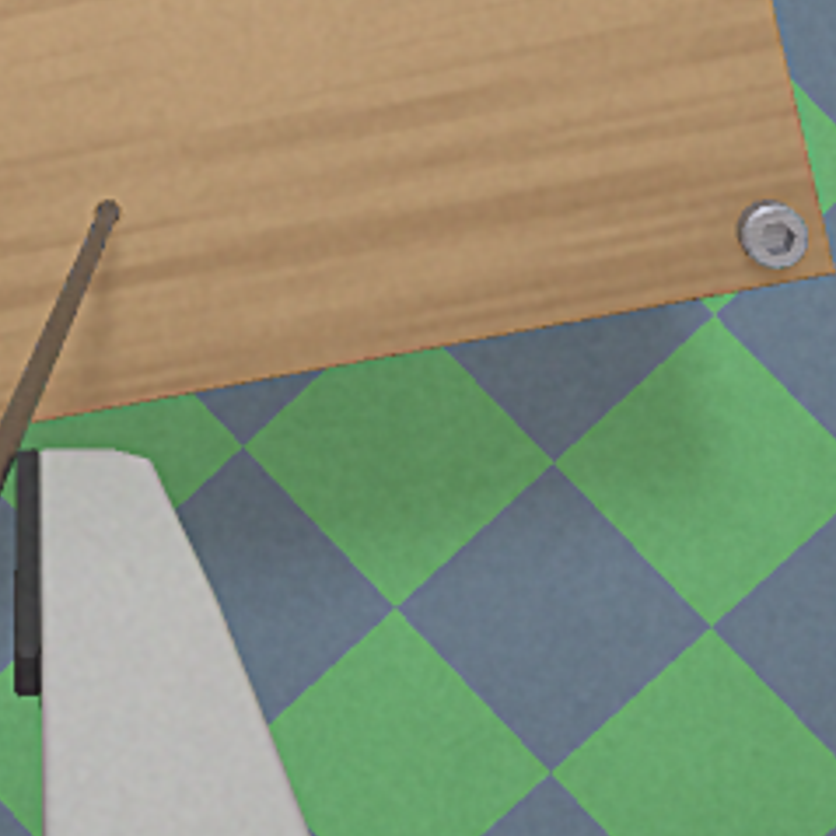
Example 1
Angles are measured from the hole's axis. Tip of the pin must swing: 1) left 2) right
1
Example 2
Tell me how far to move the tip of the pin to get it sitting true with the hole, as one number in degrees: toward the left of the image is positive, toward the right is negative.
7.3°
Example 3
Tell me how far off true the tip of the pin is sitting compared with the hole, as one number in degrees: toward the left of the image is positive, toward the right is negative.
-7.3°
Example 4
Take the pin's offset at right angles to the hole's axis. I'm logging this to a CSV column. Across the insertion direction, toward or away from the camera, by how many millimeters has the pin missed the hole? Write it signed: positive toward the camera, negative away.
2
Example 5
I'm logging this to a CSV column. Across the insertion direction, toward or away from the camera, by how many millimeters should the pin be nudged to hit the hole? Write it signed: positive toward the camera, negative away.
-2
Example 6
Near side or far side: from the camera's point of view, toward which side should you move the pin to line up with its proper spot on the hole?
Far side
